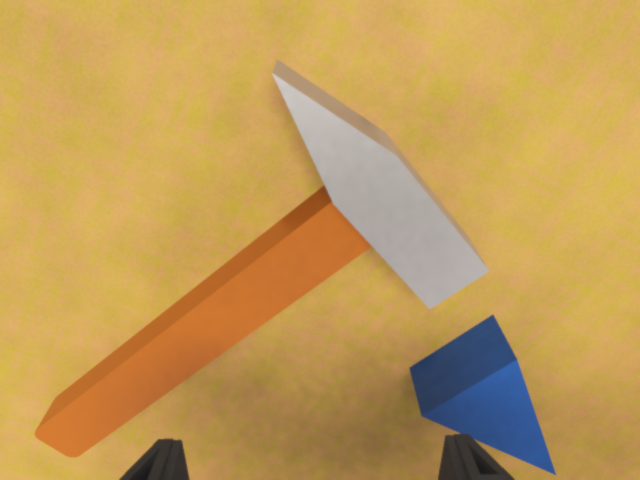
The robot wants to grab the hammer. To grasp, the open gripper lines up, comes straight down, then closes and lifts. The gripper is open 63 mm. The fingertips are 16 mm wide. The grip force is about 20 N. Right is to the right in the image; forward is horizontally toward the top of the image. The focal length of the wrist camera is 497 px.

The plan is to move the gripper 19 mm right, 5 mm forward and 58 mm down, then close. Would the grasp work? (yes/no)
no

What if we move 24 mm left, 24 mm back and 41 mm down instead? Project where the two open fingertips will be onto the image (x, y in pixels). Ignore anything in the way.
(151, 405) and (335, 402)
